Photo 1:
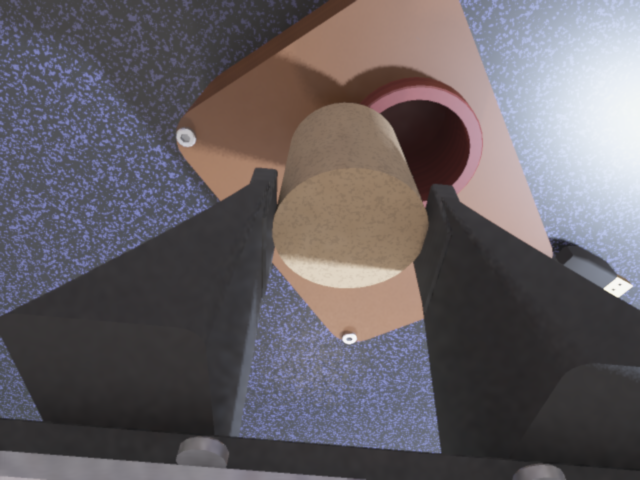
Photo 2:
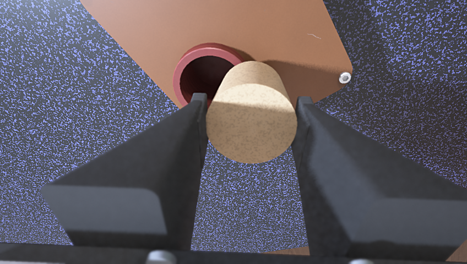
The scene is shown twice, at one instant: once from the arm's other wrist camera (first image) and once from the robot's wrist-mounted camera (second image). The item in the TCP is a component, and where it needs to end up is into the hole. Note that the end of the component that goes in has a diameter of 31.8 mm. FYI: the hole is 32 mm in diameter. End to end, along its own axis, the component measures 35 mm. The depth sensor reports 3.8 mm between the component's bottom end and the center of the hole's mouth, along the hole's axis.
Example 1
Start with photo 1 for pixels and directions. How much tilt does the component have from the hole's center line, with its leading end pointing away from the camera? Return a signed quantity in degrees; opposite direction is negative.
-5.3
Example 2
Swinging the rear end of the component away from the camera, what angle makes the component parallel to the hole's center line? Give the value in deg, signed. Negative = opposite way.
-5.3
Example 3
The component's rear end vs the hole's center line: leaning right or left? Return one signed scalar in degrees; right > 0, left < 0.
+0.8
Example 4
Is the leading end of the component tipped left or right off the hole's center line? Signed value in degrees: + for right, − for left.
-0.8
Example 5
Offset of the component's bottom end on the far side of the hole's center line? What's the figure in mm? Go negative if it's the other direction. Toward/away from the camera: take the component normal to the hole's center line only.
-6.2
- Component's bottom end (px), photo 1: (343,154)
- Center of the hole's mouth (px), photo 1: (412,155)
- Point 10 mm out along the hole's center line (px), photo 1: (417,171)
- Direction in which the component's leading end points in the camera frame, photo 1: [0.00, -0.65, 0.76]
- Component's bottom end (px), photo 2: (251,91)
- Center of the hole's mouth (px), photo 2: (211,87)
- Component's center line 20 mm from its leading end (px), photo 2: (251,110)
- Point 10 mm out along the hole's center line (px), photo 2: (209,96)
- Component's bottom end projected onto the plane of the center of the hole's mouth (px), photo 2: (251,88)
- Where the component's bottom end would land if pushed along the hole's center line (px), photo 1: (343,148)
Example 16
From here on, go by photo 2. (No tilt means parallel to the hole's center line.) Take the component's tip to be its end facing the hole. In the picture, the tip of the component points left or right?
right
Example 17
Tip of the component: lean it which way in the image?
Left
